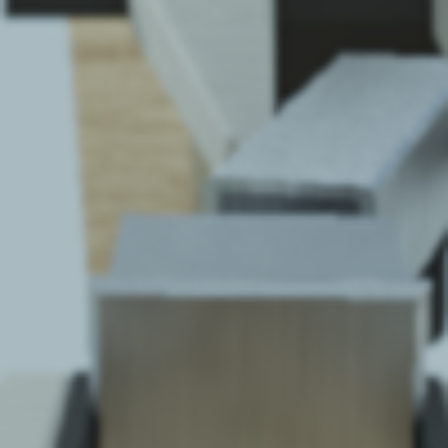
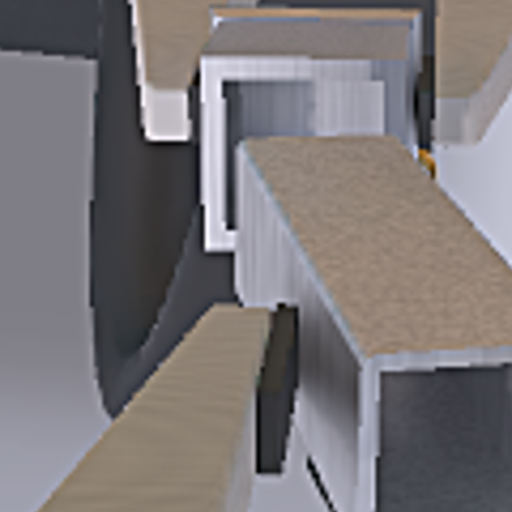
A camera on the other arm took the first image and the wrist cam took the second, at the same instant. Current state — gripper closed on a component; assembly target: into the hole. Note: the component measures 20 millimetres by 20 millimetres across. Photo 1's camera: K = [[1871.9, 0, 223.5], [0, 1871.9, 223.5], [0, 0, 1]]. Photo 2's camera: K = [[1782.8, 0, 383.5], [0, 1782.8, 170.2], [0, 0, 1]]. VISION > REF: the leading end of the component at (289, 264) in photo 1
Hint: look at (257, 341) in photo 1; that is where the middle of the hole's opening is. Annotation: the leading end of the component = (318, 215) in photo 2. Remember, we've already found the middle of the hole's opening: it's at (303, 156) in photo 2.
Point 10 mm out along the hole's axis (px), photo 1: (257, 305)
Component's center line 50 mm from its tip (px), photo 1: (382, 151)
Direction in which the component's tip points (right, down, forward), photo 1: [-0.29, 0.29, -0.91]
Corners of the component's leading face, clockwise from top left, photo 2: (237, 138), (401, 133), (394, 288), (235, 297)
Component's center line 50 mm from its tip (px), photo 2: (424, 383)
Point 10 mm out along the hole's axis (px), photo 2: (297, 180)
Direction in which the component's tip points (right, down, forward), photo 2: [-0.24, -0.30, 0.93]
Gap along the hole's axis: 2.4 cm
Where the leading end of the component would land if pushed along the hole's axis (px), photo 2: (330, 156)
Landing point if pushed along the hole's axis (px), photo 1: (291, 343)
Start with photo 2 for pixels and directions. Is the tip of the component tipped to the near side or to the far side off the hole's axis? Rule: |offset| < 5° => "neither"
neither
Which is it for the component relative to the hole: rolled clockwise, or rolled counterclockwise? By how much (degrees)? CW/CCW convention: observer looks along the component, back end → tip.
Clockwise, 2°
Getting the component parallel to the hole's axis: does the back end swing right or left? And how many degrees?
Left, 15°
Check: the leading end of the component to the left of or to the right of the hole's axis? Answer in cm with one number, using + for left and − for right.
-0.3
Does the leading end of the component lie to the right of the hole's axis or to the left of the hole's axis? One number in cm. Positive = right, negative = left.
+0.3
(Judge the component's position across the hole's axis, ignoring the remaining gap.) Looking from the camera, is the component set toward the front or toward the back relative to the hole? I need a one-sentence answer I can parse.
It is set toward the front.
